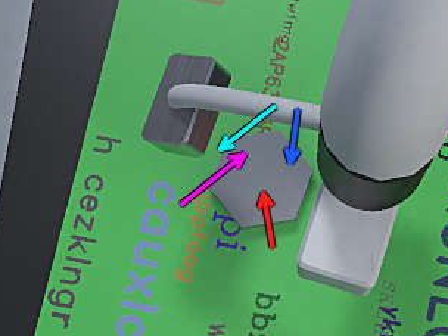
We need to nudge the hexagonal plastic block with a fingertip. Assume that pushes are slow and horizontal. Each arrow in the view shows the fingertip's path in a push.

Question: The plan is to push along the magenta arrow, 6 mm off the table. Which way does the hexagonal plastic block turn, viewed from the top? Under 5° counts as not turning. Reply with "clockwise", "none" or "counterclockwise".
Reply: clockwise
